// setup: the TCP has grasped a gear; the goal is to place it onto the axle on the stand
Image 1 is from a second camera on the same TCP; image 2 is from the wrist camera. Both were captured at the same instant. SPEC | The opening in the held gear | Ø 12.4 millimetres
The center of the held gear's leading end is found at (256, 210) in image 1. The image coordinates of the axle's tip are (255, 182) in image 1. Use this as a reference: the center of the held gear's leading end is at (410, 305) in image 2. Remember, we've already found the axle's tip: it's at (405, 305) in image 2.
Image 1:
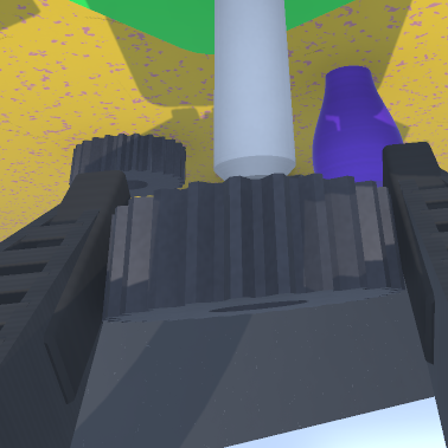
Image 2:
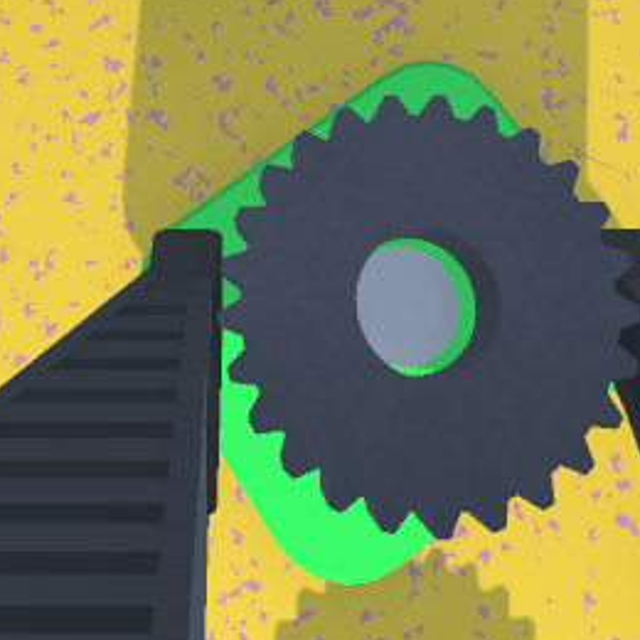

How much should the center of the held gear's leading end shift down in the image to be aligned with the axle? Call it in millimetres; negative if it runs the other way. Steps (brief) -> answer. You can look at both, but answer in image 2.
Leading end at (410, 305), axle at (405, 305)
Gap along the axis ≈ 3.7 mm
Pushed straight on, it lands at (405, 306)
Its miss has a component of 1.5 px down in the image
Scale that way ≈ 10.76 px/mm
Offset = 1.5 / 10.76 = 0.1 mm
So: -0.1

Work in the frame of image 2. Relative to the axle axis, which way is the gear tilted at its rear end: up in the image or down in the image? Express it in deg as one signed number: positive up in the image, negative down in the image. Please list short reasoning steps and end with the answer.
Leading end at (410, 305)
10 mm back along its center line: (425, 302)
If it were straight, that would be at (425, 302)
The difference has a component of 0.1 px up in the image
At about 12.19 px/mm, that's 0.1 / 12.19 = 0.0 mm
Its rear end leans asin(0.0 / 10) = 0° that way
So: 0

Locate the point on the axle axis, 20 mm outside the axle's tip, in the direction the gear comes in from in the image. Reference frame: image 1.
(261, 351)

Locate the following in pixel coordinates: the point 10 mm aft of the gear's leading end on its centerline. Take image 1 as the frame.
(259, 293)

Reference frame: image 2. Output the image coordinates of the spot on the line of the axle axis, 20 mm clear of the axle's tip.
(436, 299)

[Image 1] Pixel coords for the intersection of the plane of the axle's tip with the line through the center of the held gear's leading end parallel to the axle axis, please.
(255, 182)
